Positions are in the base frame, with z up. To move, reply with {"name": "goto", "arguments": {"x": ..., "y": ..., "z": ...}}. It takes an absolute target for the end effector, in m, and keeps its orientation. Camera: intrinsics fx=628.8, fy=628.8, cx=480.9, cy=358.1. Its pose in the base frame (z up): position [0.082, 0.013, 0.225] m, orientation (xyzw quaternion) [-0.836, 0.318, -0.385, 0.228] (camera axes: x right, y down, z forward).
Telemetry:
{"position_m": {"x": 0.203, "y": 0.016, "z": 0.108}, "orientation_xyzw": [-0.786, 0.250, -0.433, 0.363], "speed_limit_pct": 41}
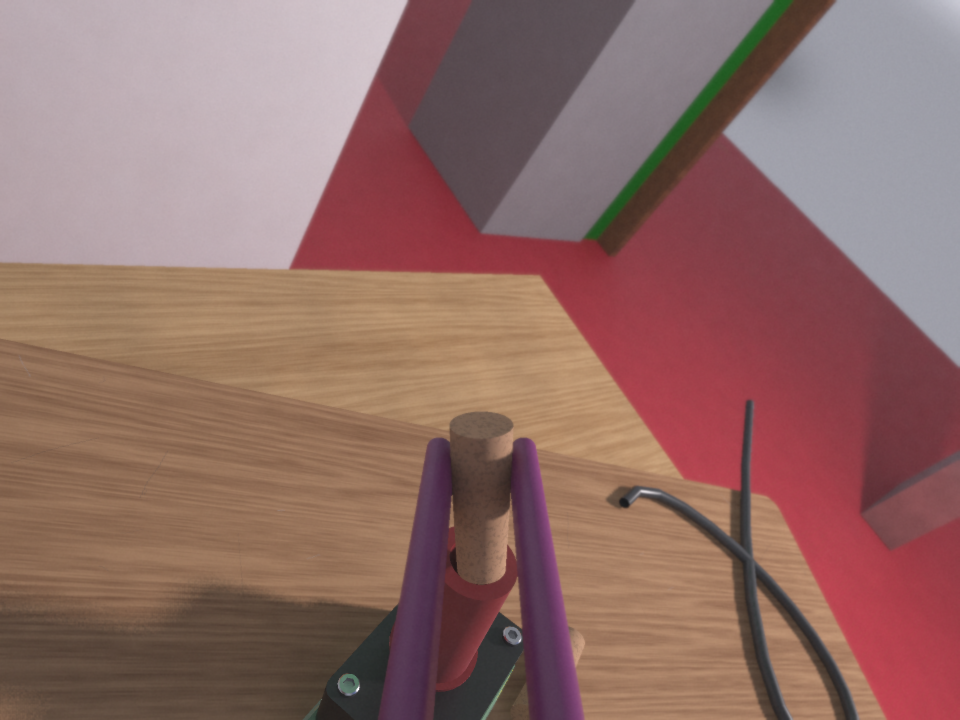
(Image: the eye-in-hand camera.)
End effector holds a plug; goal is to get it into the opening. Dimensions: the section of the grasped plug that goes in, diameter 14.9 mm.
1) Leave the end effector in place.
{"name": "goto", "arguments": {"x": 0.203, "y": 0.016, "z": 0.108}}

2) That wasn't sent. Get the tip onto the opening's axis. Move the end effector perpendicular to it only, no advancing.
{"name": "goto", "arguments": {"x": 0.206, "y": 0.019, "z": 0.107}}

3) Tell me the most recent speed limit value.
41%
